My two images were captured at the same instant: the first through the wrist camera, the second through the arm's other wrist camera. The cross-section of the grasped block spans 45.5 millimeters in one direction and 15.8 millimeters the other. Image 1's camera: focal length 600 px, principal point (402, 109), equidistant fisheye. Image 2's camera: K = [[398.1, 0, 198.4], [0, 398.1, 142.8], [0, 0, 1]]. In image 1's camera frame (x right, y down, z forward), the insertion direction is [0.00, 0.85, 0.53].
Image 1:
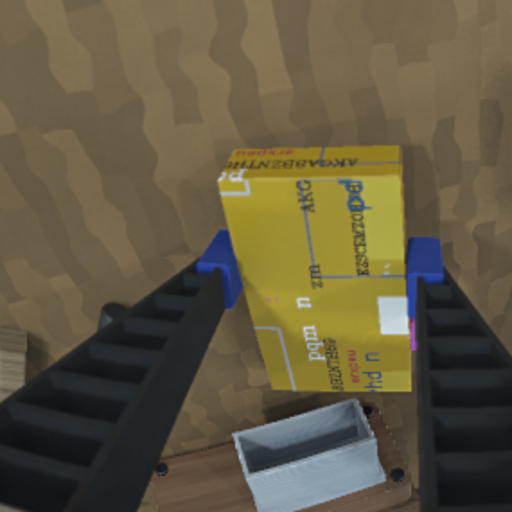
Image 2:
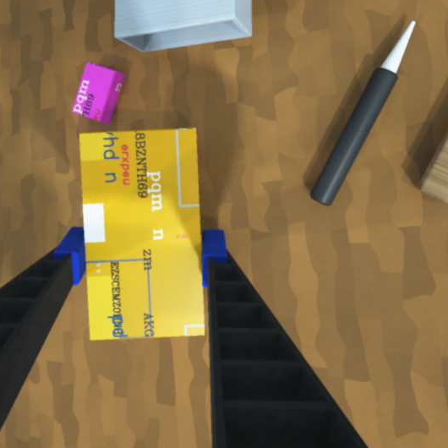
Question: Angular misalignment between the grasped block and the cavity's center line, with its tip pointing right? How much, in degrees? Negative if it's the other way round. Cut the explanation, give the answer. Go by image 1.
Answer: 1
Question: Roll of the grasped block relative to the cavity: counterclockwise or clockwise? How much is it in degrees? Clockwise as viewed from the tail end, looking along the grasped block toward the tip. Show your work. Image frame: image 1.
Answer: Across its tip, its midline runs from (277, 372) to (410, 373)
Matched to the cavity, that would run from (279, 393) to (404, 353)
So it's rolled about 24° clockwise
Answer: 24° clockwise
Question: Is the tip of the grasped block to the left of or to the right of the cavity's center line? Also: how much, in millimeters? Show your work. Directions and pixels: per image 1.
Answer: Tip at (343, 374), cavity at (302, 437)
Gap along the axis ≈ 36.6 mm
Pushed straight in, it lands at (350, 424)
Its miss has a component of 49.4 px right
Scale that way ≈ 2.64 px/mm
Offset = 49.4 / 2.64 = 18.7 mm
Answer: 18.7 mm right
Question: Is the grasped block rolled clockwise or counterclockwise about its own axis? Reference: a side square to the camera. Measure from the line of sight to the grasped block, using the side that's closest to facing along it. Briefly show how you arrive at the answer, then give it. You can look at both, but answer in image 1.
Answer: Across its tip, its midline runs from (277, 372) to (410, 373)
Square to the camera, that would run from (277, 383) to (409, 363)
So it's rolled about 12° clockwise
Answer: Clockwise
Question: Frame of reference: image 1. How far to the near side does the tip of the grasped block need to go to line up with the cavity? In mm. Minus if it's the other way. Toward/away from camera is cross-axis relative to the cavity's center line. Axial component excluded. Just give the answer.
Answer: 2.0
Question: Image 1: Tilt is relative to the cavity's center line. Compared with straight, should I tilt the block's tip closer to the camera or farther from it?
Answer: Farther from the camera.
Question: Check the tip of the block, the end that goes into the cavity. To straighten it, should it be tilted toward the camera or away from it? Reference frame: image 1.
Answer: Away from it
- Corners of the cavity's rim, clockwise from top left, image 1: (237, 435), (353, 401), (370, 437), (249, 474)
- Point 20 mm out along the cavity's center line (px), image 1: (295, 412)
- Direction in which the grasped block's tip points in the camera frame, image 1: [0.04, 0.90, 0.43]
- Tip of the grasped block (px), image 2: (140, 130)
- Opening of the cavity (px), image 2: (182, 37)
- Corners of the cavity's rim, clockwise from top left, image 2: (120, 38), (231, 20), (246, 35), (143, 50)
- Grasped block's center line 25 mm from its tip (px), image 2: (143, 191)
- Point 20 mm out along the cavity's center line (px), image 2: (182, 86)
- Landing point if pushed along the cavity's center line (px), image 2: (141, 42)
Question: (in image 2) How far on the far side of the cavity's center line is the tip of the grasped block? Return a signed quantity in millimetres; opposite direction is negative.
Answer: 8.5
